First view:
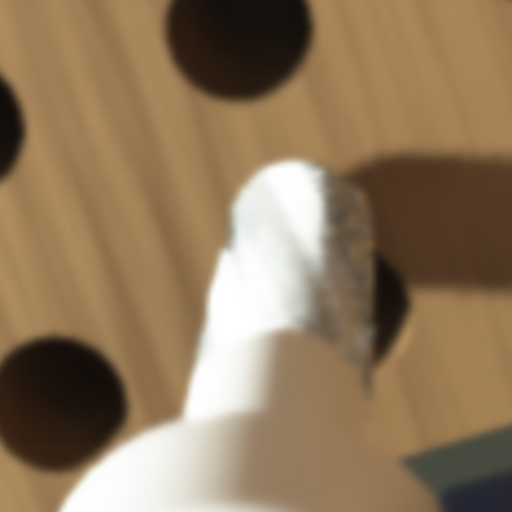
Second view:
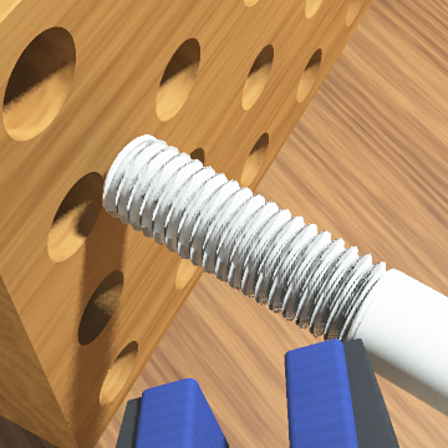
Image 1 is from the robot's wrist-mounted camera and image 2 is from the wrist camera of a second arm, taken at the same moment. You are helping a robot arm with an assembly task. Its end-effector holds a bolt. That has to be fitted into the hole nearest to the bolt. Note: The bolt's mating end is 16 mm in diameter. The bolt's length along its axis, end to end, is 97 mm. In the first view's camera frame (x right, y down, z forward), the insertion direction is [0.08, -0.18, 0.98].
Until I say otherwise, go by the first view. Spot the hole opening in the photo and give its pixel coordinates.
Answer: (338, 314)
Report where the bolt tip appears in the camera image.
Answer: (302, 226)
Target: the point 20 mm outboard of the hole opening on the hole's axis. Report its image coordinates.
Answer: (335, 362)
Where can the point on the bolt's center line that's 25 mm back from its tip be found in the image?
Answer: (292, 309)
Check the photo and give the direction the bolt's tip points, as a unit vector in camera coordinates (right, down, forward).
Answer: [0.08, -0.31, 0.95]
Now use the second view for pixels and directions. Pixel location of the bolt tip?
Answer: (129, 173)
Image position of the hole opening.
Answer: (76, 217)
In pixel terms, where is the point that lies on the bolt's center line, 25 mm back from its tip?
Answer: (247, 241)
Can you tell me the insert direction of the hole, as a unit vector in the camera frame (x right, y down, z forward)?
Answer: [-0.88, -0.39, 0.25]
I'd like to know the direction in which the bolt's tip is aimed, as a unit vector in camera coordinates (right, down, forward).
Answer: [-0.82, -0.45, 0.35]
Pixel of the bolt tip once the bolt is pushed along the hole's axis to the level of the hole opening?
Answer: (113, 166)
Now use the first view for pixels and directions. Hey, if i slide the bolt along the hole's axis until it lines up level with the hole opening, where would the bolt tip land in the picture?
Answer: (303, 220)
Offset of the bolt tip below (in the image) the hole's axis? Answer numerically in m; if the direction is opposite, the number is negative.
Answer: -0.011
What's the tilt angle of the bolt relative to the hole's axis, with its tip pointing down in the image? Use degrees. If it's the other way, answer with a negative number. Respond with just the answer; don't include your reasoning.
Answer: -7
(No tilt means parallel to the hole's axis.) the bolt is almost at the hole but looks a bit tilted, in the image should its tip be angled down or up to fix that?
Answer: its tip should be angled down.
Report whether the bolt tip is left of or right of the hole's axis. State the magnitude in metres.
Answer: 0.004 m left
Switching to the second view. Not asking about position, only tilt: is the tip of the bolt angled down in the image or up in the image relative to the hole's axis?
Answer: Up
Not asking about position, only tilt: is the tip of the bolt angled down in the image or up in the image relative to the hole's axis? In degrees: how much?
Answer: 5 degrees up
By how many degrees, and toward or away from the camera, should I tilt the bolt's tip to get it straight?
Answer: 6 degrees, toward the camera.
